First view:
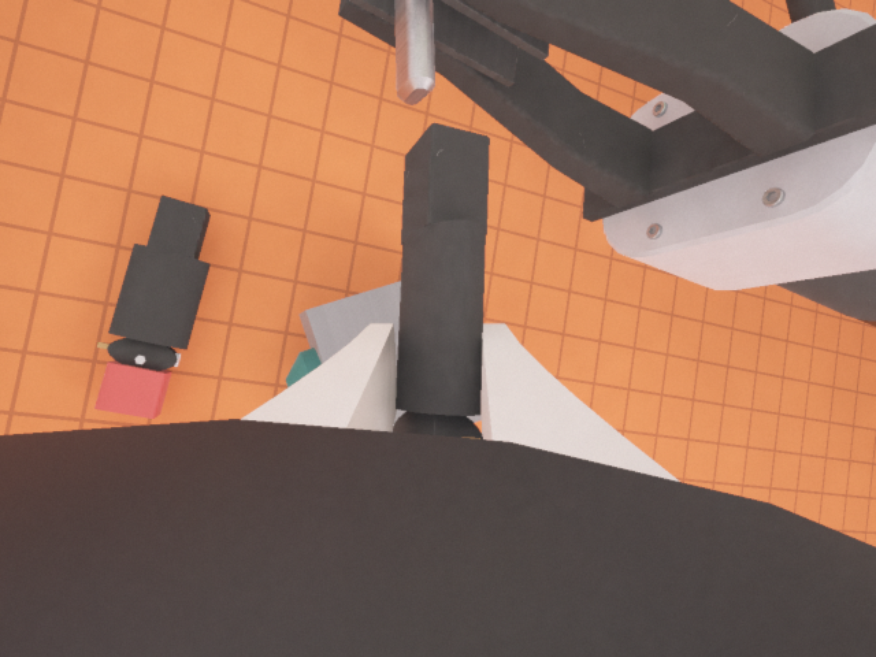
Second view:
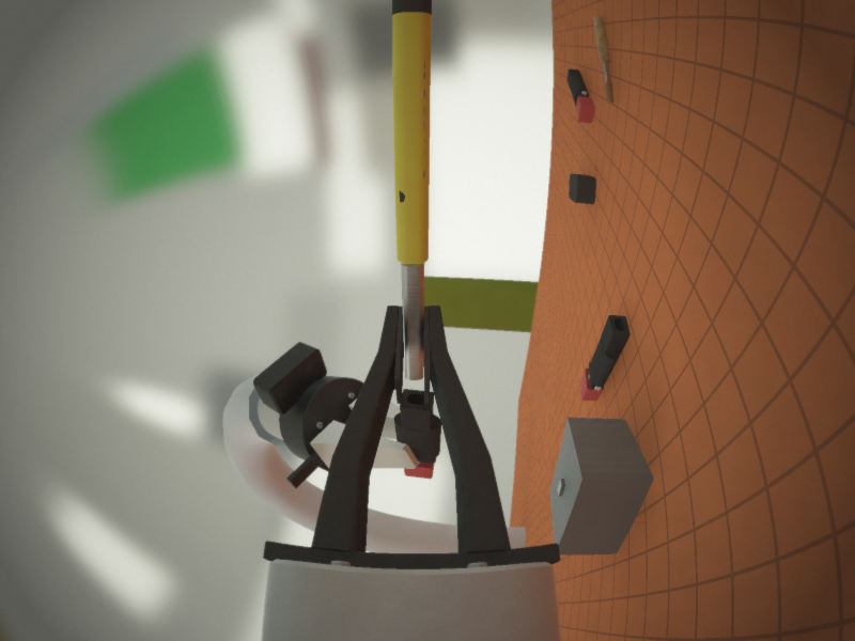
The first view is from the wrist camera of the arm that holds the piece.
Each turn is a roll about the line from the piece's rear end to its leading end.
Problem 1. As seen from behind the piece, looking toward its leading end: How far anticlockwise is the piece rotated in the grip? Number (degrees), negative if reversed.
-26.0
